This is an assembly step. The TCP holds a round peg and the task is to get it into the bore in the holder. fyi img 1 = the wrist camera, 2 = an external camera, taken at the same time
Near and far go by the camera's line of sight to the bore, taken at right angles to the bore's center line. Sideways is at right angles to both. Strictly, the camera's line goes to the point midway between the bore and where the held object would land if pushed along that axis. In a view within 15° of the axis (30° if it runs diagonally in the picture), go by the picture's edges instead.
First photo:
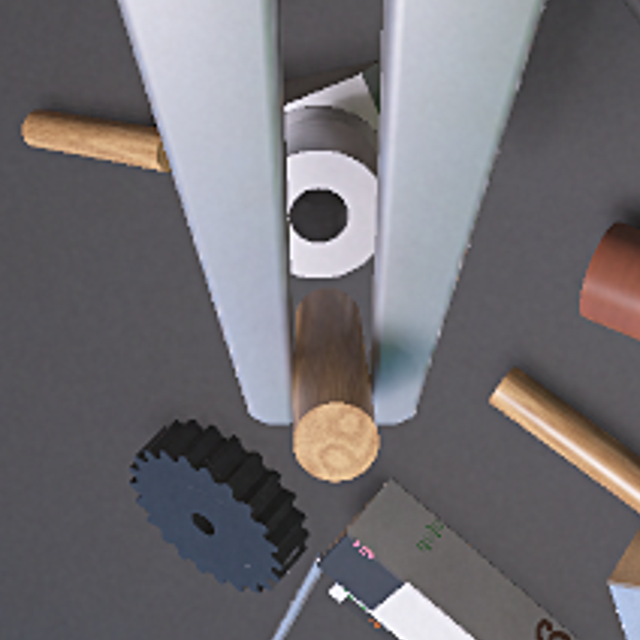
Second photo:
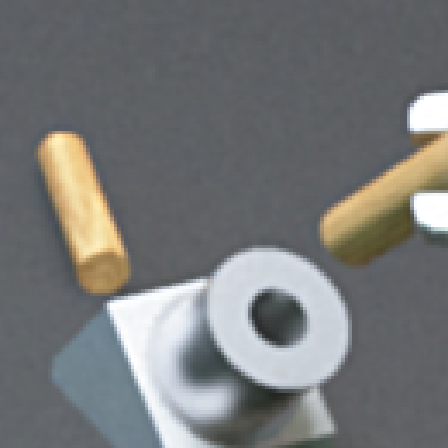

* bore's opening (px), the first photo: (318, 215)
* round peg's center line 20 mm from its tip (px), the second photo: (435, 182)
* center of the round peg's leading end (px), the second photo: (350, 237)

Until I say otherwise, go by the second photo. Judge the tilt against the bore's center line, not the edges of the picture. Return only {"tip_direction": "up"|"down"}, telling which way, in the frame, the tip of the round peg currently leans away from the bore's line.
{"tip_direction": "up"}

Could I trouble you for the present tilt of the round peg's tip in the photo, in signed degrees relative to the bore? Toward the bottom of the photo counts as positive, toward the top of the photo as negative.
-6°
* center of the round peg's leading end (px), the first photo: (327, 318)
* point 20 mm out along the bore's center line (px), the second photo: (337, 266)

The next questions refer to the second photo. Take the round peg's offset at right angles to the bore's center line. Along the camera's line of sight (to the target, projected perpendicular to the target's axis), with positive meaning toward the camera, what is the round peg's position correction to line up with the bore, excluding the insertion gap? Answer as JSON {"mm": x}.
{"mm": -3.2}
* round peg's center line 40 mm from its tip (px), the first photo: (335, 436)
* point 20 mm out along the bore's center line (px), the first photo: (319, 263)
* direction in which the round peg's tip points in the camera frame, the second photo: [-0.32, 0.39, 0.86]
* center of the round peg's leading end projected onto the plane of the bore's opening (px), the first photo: (325, 236)

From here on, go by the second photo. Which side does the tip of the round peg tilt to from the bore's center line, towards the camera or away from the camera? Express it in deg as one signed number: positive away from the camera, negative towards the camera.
-5
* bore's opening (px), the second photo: (278, 318)
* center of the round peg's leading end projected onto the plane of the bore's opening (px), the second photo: (255, 320)
